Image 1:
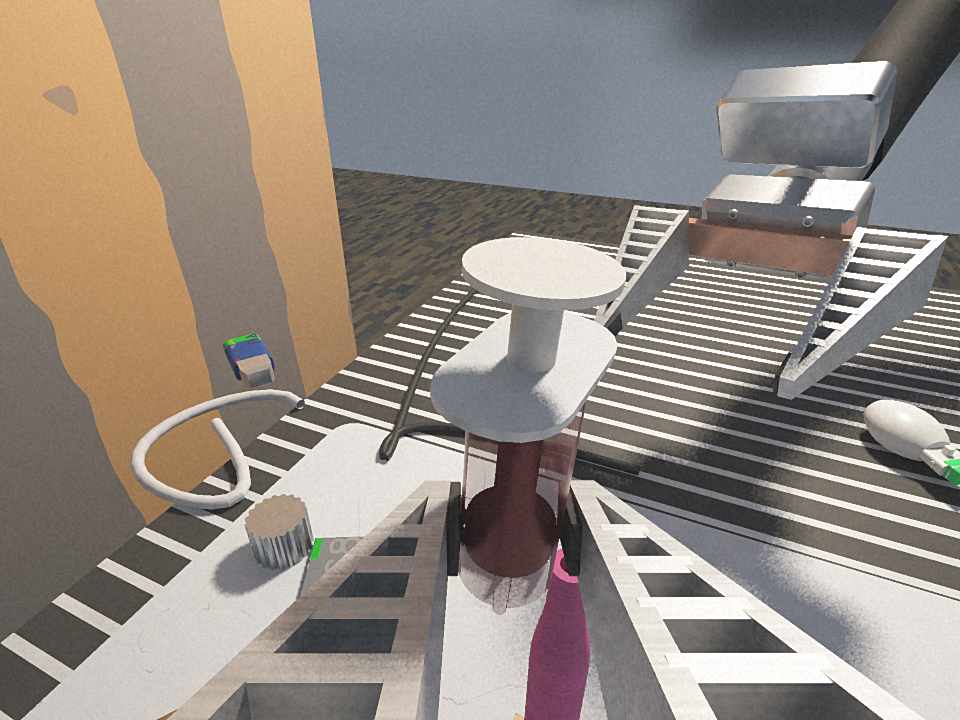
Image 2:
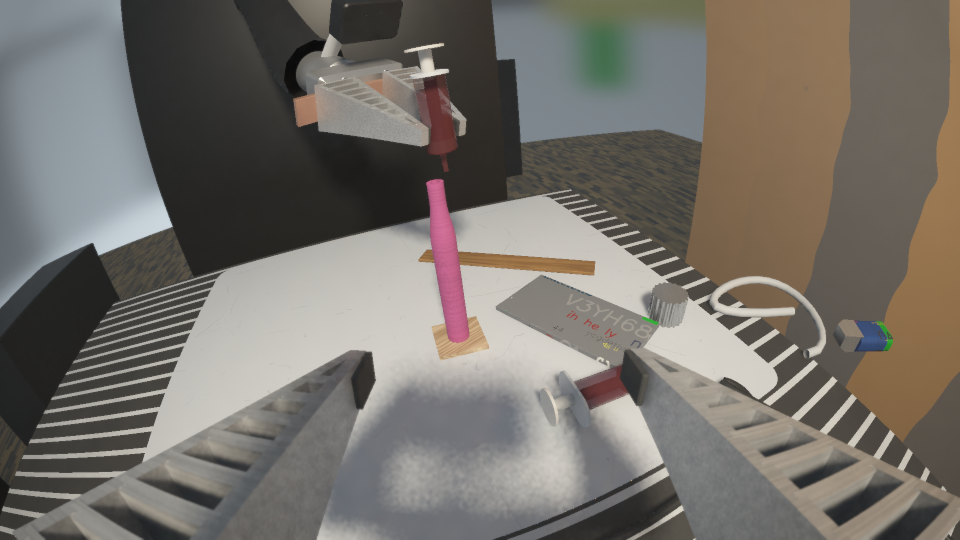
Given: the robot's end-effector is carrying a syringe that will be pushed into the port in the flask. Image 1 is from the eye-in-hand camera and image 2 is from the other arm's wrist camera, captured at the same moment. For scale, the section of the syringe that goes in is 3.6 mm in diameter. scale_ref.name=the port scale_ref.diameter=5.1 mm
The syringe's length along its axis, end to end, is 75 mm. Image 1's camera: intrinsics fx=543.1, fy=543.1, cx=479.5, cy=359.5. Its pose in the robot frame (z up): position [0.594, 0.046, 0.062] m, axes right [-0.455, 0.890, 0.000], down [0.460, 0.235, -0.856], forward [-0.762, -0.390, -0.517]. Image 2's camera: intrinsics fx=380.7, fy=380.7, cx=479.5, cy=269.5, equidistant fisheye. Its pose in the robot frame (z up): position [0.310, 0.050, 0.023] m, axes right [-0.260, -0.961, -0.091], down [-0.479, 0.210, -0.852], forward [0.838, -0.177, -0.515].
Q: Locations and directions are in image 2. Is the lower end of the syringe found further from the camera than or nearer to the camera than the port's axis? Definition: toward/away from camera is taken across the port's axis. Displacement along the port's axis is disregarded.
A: further

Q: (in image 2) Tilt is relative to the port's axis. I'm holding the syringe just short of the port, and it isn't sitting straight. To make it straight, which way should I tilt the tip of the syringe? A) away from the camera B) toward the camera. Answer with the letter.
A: B

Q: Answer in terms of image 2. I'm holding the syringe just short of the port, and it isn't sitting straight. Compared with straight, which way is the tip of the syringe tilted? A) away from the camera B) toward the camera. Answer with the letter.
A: A

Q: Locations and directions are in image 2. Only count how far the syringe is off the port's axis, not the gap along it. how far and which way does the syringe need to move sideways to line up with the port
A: 7.3 mm left

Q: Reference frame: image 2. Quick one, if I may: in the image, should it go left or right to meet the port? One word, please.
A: left

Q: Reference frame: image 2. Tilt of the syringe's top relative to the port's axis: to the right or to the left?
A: left

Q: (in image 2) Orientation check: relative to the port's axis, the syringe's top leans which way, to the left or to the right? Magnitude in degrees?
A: 2.9° left

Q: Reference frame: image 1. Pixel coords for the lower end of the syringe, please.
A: (499,608)

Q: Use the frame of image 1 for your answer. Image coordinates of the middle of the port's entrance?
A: (571,564)

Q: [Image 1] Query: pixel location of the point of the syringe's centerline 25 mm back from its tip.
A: (510,524)

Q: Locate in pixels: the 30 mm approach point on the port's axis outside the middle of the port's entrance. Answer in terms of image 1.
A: (584,462)

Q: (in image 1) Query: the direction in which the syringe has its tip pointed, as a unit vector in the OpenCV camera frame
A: [-0.06, 0.85, 0.52]

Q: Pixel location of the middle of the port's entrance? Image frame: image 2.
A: (434,182)

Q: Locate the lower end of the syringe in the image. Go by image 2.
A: (446,171)

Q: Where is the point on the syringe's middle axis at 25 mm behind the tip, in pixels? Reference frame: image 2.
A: (438,131)

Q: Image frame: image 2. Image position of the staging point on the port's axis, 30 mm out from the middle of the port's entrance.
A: (427,129)

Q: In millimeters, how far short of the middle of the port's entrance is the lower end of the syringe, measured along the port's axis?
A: 0.2 mm

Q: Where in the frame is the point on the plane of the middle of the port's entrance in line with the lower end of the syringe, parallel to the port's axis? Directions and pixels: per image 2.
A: (446,171)

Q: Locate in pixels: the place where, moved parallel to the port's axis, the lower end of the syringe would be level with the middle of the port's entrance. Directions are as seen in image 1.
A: (499,609)
